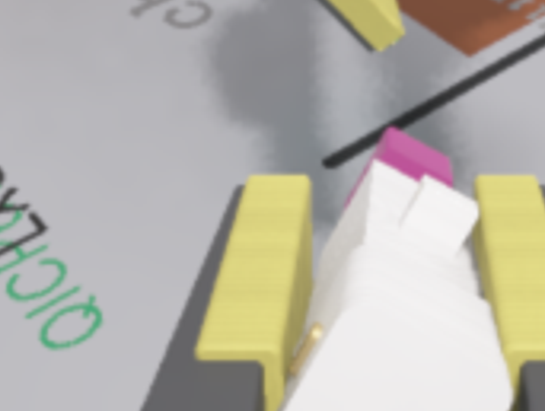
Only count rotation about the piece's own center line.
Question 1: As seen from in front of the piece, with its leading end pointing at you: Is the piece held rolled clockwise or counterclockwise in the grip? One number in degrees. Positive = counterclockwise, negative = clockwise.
29.0
